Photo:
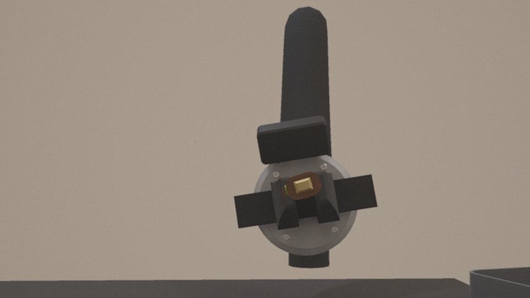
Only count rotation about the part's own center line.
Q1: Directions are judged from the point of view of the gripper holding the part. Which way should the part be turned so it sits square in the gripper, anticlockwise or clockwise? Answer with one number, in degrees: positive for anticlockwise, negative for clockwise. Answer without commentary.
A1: 7

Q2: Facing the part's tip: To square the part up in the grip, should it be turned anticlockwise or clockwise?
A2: Clockwise

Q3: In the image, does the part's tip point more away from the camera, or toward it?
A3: Toward
